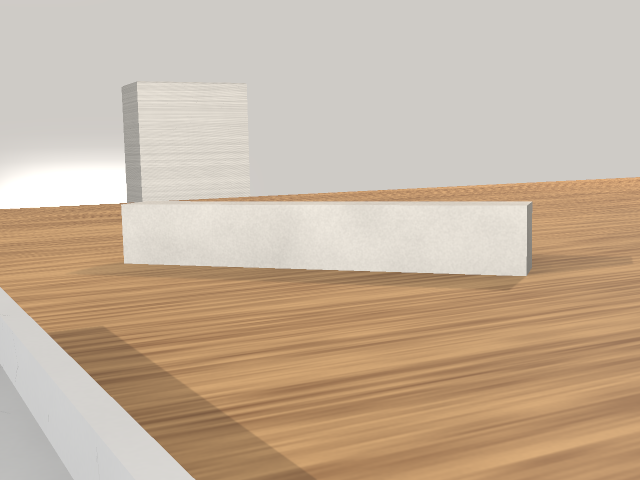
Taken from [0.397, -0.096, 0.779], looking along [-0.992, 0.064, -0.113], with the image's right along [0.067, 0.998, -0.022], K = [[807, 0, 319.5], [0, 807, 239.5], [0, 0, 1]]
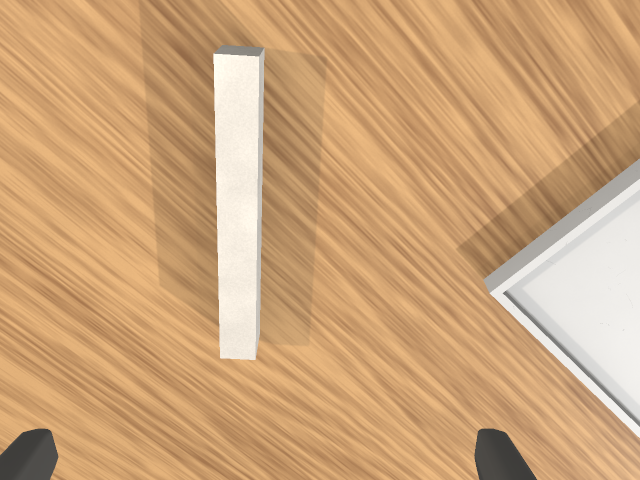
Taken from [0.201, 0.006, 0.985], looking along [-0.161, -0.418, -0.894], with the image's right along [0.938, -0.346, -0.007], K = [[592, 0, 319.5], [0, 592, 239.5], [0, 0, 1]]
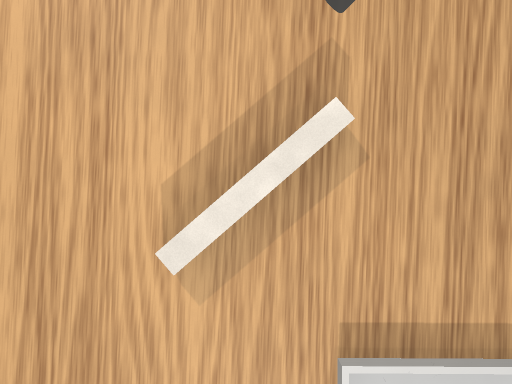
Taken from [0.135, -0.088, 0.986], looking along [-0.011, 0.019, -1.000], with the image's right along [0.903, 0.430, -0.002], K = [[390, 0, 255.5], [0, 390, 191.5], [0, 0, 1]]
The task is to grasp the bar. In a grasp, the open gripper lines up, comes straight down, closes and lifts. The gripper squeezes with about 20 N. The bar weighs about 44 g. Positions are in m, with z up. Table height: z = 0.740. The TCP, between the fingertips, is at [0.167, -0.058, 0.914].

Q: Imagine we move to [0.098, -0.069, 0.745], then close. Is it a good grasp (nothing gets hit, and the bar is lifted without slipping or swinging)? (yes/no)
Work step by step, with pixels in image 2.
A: Open fingertips: [87, 211] and [240, 211]
Their height above the table: 0.005 m
Way in: a finger hits the bar at [236, 231].
Answer: no
